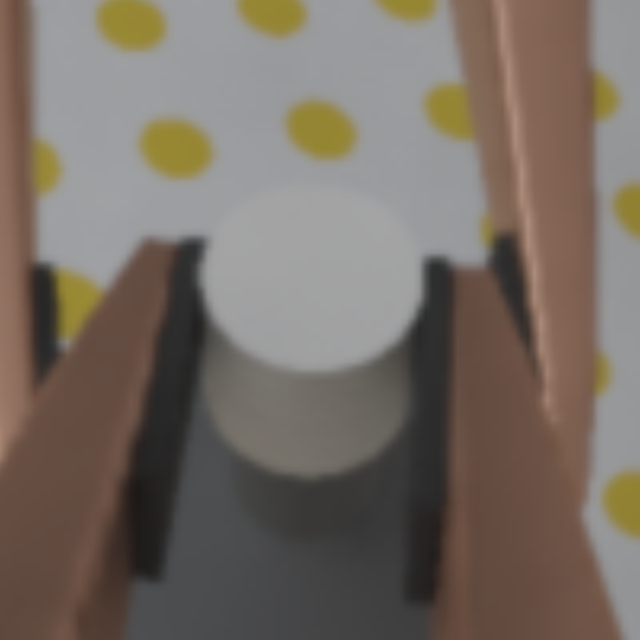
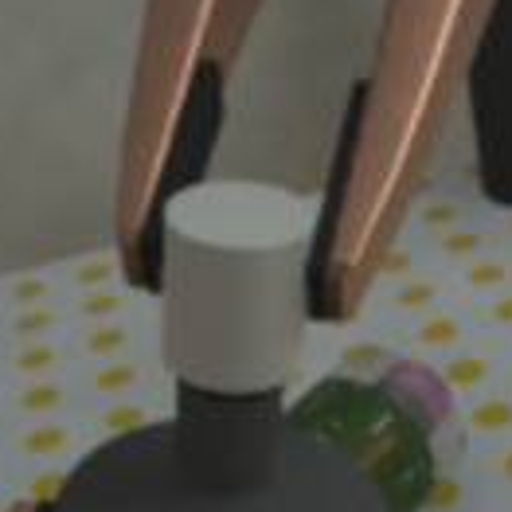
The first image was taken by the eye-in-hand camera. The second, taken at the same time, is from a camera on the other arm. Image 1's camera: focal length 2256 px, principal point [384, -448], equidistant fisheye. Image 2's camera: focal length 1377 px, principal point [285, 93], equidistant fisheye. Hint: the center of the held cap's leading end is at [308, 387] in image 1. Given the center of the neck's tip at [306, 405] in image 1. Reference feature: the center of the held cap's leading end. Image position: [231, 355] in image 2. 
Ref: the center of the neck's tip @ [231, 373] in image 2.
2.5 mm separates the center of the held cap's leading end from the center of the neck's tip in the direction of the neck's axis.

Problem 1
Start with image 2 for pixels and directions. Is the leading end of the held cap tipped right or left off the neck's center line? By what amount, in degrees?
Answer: 0°
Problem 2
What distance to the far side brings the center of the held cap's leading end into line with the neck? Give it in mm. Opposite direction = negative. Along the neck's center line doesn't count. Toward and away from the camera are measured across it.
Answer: 0
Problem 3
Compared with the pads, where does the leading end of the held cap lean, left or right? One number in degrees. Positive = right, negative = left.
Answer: 0
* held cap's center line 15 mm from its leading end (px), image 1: [312, 287]
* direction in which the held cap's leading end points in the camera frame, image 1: [-0.05, 0.75, 0.66]
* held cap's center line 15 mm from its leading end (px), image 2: [239, 229]
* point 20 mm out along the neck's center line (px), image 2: [241, 205]
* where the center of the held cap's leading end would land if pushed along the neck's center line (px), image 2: [230, 374]
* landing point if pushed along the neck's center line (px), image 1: [307, 402]
